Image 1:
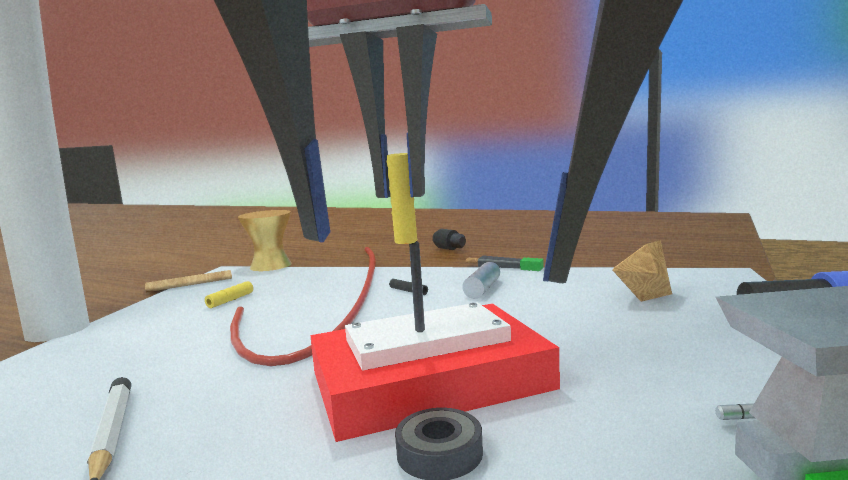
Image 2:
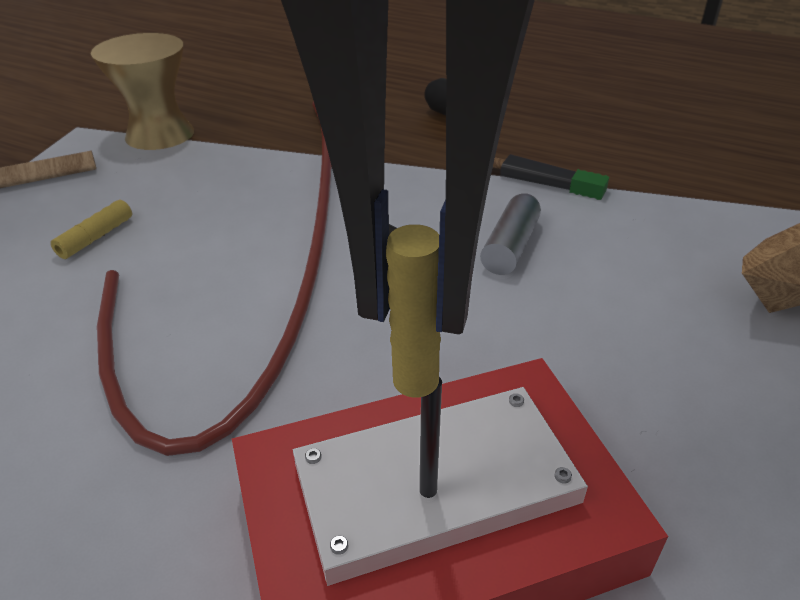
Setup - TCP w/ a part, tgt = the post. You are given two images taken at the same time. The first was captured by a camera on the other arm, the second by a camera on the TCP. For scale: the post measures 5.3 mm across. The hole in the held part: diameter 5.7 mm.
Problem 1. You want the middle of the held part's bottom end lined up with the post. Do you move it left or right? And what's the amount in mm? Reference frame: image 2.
right, 4.0 mm
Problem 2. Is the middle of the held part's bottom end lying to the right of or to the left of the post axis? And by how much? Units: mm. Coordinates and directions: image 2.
left, 4.0 mm
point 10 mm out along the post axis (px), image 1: (412, 222)
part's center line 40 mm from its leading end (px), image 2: (414, 256)
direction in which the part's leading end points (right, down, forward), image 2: [0.02, 0.74, 0.68]
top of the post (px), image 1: (414, 241)
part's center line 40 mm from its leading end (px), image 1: (399, 162)
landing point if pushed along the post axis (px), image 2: (415, 381)
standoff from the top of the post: 0.4 mm
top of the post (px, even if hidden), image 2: (431, 378)
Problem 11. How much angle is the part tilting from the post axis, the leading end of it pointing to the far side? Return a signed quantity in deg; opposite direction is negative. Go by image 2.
3
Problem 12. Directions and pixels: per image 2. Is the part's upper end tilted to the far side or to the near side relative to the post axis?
near side
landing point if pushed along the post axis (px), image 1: (406, 242)
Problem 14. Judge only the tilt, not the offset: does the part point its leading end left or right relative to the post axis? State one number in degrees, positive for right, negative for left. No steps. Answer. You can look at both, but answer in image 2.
1
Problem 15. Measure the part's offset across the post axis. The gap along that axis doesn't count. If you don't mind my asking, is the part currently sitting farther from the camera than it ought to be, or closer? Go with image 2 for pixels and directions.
closer
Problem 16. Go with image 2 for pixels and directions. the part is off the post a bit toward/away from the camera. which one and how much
toward, 1.0 mm
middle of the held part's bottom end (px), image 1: (406, 241)
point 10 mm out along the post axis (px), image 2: (432, 350)
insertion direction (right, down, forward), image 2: [0.00, 0.77, 0.64]
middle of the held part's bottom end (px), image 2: (415, 380)
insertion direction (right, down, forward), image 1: [0.06, 0.98, 0.20]
